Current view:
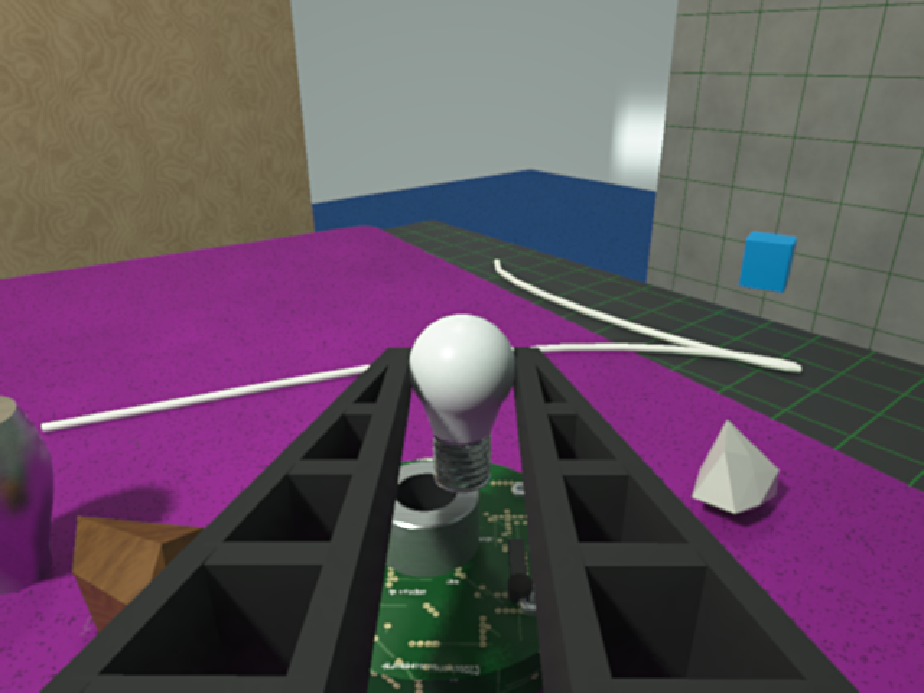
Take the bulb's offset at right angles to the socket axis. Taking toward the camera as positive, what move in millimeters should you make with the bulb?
-4.1 mm

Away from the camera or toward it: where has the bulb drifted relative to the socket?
Toward it

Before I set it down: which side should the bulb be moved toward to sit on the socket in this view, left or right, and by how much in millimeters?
Left, 7.7 millimeters
